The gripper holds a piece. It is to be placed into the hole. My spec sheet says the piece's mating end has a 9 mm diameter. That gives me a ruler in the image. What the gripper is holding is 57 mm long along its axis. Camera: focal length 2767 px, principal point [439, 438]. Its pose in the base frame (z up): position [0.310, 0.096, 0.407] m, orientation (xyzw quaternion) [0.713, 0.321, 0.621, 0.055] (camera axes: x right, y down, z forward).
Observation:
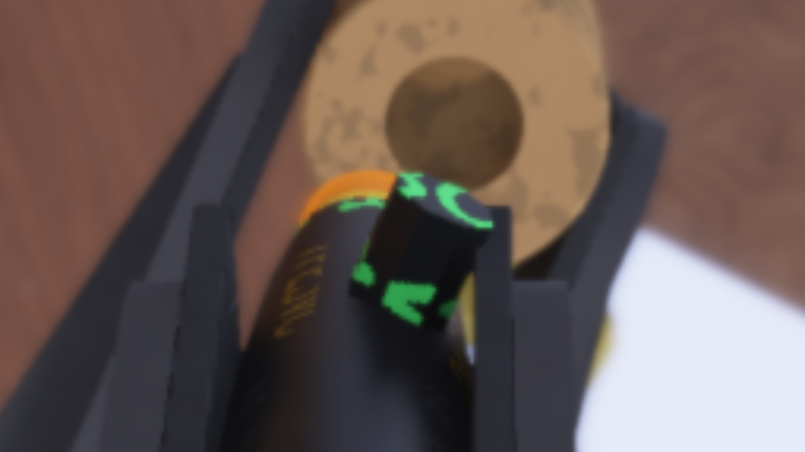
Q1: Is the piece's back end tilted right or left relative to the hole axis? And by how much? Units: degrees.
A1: 1° right
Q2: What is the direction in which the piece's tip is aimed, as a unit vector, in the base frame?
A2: [0.68, 0.62, -0.39]
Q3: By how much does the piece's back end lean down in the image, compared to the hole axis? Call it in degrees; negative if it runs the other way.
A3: 4
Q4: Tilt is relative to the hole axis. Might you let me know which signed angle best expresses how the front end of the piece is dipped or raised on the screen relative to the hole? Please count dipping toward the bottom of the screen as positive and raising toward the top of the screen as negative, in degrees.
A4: -4°
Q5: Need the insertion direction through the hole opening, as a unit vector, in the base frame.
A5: [0.74, 0.58, -0.34]
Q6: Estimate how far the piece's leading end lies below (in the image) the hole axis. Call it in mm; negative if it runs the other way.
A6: 0.2
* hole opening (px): [454, 125]
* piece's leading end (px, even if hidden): [370, 239]
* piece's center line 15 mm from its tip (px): [360, 332]
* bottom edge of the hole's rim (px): [454, 193]
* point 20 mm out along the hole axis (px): [446, 199]
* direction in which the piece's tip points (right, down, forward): [0.01, -0.41, 0.91]
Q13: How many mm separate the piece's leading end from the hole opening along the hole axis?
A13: Can't tell exactly when looking along the axis: probably 24 to 44 mm. A side view would help.
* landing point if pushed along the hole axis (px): [392, 128]
